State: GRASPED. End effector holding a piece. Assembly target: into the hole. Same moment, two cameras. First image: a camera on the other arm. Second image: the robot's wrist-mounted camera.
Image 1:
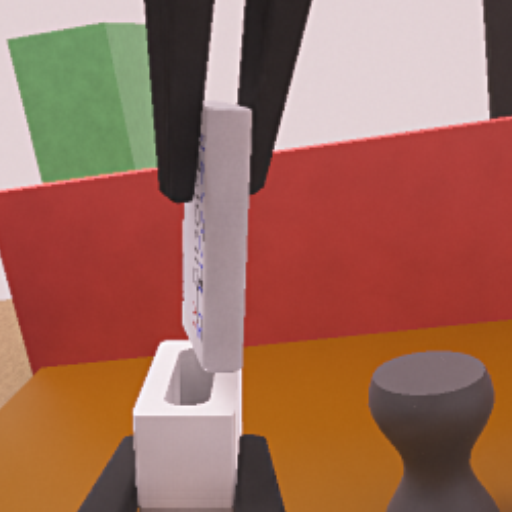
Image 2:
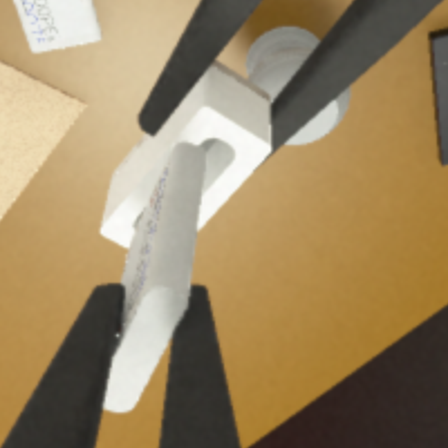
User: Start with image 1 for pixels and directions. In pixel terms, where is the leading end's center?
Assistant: (210, 344)
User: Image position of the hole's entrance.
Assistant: (193, 373)
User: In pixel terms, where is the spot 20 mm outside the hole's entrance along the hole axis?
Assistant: (190, 284)
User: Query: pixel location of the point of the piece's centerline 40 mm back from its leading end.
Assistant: (214, 154)
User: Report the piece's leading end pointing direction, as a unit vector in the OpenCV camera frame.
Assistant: [-0.05, 0.95, 0.32]
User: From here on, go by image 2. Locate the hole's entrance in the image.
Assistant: (182, 191)
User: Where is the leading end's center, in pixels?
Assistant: (167, 200)
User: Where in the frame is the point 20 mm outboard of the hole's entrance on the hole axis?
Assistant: (177, 245)
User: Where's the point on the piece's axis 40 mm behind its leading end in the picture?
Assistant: (145, 318)
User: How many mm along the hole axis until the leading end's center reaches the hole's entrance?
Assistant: 7 mm
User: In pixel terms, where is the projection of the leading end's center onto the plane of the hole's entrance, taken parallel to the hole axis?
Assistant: (169, 183)
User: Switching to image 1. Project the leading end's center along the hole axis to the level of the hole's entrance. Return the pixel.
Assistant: (210, 374)
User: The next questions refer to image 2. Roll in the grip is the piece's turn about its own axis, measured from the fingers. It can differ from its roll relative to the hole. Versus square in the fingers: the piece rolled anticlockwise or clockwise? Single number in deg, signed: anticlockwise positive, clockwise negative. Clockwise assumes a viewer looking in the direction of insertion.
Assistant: -22
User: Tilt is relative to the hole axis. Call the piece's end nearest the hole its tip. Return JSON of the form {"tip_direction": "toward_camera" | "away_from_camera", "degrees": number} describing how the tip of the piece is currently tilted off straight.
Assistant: {"tip_direction": "away_from_camera", "degrees": 2}
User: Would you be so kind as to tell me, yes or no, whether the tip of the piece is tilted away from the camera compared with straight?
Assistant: Yes
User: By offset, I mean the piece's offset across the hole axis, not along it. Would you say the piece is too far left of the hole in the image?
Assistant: Yes
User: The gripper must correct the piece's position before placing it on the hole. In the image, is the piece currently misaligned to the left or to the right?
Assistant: To the left
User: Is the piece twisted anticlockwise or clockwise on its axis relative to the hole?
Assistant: Anticlockwise
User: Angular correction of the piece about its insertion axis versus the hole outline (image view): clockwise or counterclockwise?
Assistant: clockwise
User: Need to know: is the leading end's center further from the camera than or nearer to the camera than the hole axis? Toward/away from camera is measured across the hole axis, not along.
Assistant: Nearer
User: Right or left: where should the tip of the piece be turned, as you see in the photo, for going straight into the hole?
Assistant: left
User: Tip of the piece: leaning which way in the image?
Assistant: Right
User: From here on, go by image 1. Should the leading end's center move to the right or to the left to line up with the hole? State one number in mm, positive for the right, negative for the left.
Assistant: -4
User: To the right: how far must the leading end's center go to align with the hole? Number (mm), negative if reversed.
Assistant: -4
